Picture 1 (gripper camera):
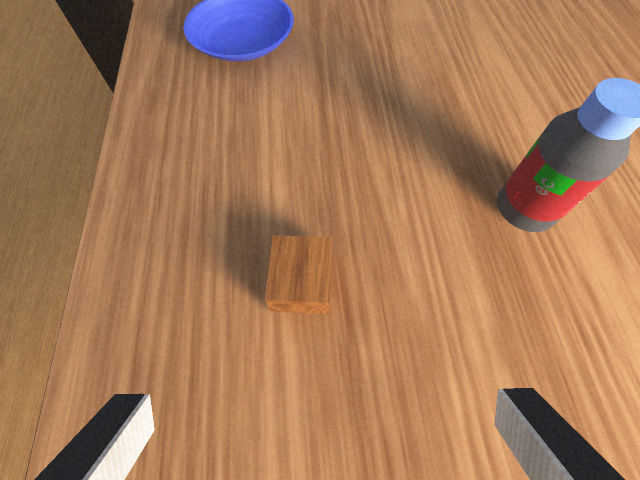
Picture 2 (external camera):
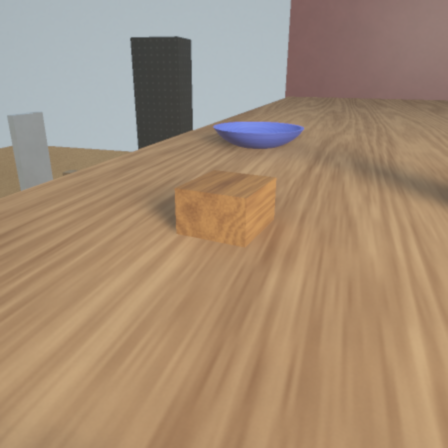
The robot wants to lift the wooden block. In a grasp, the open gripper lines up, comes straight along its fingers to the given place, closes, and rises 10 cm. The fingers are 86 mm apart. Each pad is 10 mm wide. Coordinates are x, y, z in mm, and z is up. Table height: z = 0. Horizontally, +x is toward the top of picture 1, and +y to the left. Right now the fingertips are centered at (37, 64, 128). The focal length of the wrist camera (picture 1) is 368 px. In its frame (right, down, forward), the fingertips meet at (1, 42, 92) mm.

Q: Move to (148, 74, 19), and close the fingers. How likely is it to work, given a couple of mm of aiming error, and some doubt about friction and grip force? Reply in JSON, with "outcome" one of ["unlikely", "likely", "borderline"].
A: {"outcome": "borderline"}

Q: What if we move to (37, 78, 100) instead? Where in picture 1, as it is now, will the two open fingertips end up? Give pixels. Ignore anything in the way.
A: (145, 416) and (414, 412)

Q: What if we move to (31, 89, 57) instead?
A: (159, 435) and (366, 432)

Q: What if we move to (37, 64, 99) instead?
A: (188, 416) and (456, 412)

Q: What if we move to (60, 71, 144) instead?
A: (116, 303) and (470, 297)

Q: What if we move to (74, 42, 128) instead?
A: (250, 275) and (541, 270)

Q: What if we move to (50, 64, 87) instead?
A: (206, 376) and (441, 372)

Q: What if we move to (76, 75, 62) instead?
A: (206, 325) and (393, 322)

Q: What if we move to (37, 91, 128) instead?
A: (46, 412) and (388, 407)
